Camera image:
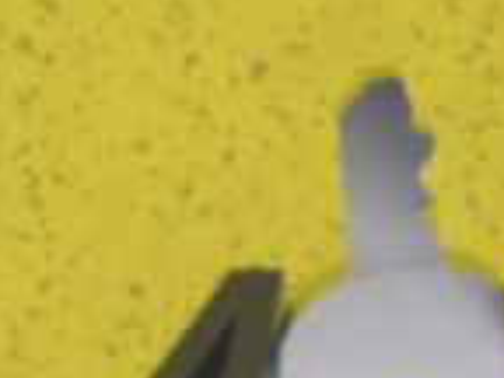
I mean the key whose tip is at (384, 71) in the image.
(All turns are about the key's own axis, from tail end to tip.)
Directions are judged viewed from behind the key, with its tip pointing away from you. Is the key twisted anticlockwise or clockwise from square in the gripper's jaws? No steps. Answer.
clockwise

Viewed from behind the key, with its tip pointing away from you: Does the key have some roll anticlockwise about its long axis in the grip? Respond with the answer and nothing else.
no

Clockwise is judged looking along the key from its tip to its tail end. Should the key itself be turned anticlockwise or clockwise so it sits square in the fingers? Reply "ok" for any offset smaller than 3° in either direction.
clockwise
